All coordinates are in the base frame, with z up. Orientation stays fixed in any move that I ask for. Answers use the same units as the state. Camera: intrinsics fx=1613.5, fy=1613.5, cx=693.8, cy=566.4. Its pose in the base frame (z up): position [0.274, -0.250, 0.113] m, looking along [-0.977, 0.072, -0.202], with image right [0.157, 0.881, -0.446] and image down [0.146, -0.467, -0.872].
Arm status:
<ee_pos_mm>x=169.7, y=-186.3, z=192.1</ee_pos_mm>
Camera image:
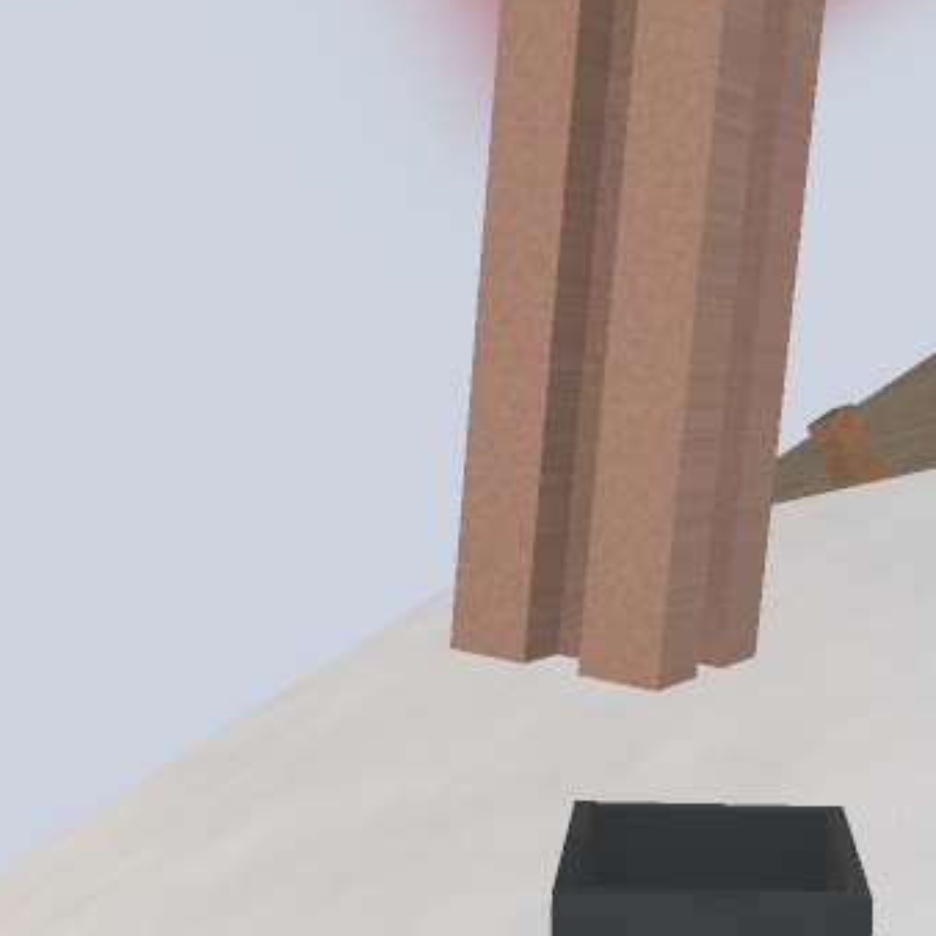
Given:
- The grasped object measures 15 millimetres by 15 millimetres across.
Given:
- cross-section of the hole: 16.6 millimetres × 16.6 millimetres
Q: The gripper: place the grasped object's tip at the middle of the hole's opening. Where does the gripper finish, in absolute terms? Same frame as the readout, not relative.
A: x=174.2, y=-186.3, z=178.4
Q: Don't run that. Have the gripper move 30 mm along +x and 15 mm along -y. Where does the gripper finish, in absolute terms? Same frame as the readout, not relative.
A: x=199.7, y=-201.3, z=192.1
